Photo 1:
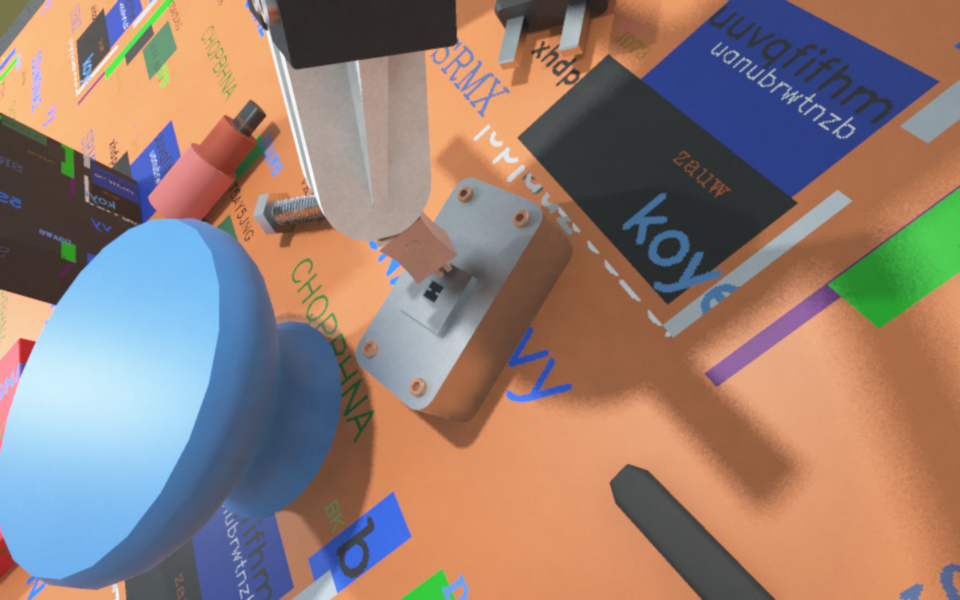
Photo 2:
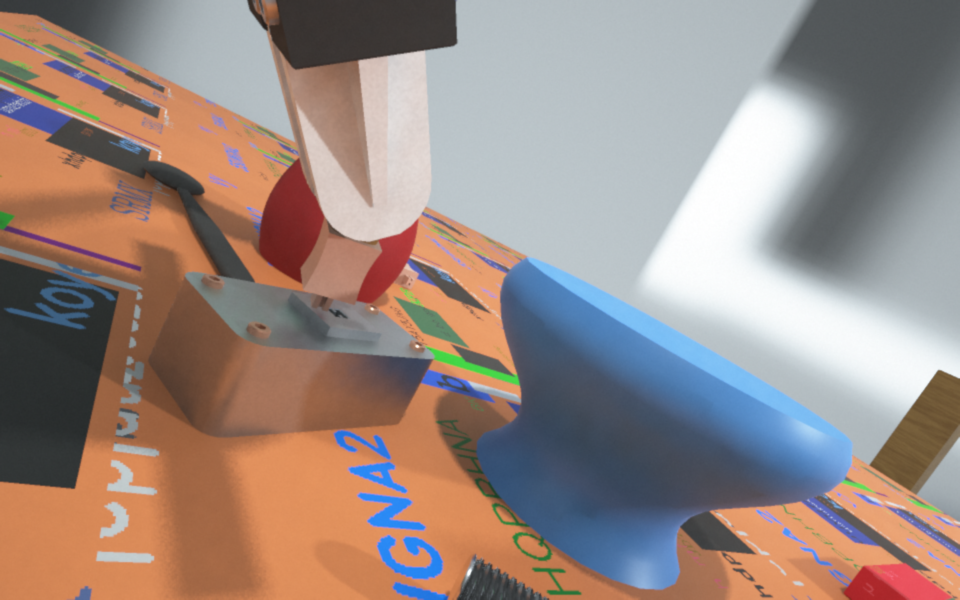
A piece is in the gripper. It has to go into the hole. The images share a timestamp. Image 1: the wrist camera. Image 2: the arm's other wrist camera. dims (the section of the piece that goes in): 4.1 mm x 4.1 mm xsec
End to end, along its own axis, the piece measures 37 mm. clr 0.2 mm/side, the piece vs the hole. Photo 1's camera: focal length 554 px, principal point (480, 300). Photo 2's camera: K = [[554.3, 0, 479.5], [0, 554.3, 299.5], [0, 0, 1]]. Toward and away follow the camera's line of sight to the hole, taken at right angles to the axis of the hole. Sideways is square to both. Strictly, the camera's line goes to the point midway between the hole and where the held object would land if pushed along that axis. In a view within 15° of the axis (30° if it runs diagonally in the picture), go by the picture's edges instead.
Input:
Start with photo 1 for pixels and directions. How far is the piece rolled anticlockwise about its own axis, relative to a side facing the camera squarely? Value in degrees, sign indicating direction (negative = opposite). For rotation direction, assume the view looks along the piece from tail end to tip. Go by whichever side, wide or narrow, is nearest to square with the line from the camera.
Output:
-15.5
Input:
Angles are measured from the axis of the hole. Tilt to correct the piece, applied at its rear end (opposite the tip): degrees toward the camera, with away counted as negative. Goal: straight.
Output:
8.0°
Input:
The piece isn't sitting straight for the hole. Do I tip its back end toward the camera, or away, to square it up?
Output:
Toward
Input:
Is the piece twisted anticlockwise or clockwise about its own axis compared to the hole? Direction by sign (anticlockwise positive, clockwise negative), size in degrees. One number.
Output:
-25.4
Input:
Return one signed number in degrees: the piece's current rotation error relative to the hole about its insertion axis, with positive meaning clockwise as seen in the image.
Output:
25.4
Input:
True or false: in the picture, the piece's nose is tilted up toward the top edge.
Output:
False
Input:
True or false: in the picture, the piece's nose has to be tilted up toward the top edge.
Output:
True
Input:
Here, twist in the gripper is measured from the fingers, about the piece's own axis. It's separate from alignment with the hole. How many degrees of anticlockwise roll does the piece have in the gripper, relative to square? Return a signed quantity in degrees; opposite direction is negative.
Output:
-9.2
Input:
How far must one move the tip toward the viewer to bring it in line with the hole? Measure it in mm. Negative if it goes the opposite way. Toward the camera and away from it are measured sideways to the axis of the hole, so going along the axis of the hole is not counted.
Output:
-0.1
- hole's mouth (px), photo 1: (432, 291)
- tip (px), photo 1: (444, 268)
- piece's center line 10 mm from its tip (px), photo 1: (421, 247)
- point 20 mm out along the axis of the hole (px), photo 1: (384, 262)
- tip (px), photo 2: (318, 305)
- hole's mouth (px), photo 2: (337, 312)
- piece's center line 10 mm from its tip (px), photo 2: (335, 271)
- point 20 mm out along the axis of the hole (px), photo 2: (372, 242)
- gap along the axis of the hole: 1.1 mm
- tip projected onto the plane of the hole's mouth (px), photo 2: (316, 309)
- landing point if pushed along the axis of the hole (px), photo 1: (446, 270)
